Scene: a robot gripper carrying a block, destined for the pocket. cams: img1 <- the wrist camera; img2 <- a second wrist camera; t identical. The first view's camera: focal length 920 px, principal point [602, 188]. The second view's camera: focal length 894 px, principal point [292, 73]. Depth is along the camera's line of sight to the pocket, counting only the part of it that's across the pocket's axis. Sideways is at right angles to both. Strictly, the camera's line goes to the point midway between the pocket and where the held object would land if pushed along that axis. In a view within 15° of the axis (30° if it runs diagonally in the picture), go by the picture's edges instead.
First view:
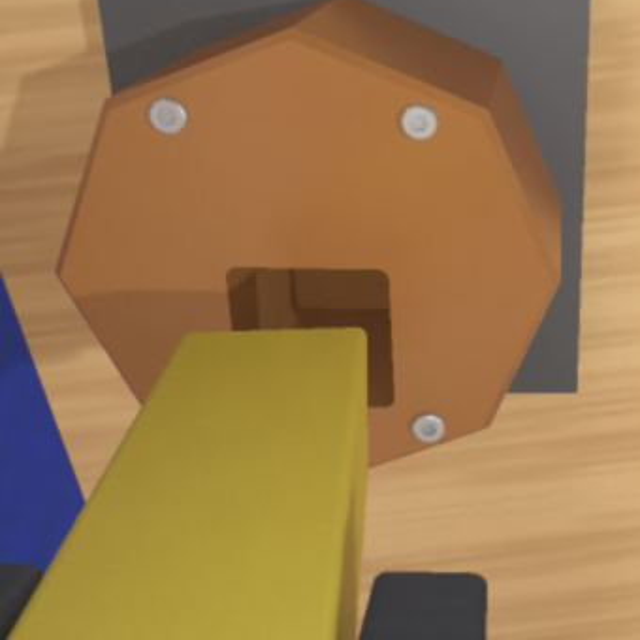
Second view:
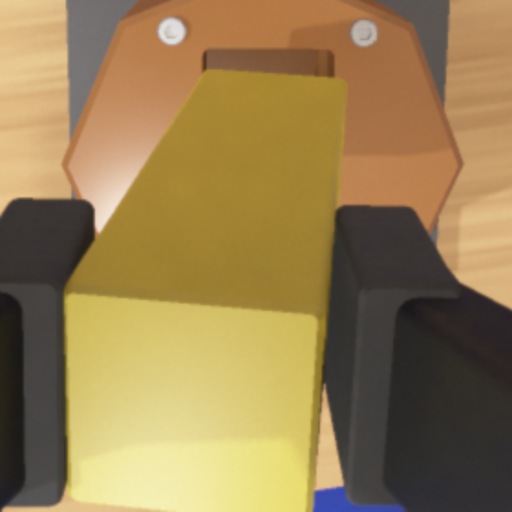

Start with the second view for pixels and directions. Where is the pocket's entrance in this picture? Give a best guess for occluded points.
[268, 113]
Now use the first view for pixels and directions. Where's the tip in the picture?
[278, 408]
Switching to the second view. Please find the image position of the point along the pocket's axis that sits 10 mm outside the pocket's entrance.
[270, 125]
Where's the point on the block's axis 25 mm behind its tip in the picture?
[254, 200]
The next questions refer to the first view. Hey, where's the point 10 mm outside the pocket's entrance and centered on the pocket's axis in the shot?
[296, 372]
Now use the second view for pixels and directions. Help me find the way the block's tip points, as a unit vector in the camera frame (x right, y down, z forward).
[0.09, -0.28, 0.96]
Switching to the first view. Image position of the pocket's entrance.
[312, 339]
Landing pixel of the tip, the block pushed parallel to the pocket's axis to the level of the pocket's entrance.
[313, 339]
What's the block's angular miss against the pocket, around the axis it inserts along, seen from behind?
2 degrees clockwise
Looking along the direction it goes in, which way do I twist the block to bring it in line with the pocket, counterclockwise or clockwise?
Twist it 2° counterclockwise.
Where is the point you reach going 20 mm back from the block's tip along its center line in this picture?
[257, 485]
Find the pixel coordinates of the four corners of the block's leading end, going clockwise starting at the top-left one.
[186, 335], [361, 330], [363, 476], [195, 486]
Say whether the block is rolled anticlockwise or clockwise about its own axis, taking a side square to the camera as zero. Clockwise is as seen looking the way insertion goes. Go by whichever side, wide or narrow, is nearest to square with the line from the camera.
anticlockwise
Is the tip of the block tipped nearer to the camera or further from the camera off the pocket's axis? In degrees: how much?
further, 9°
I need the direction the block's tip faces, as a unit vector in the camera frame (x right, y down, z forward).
[-0.20, -0.24, 0.95]
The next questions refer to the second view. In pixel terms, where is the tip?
[272, 140]
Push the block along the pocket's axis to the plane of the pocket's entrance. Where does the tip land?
[267, 113]
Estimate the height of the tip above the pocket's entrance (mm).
20.2 mm
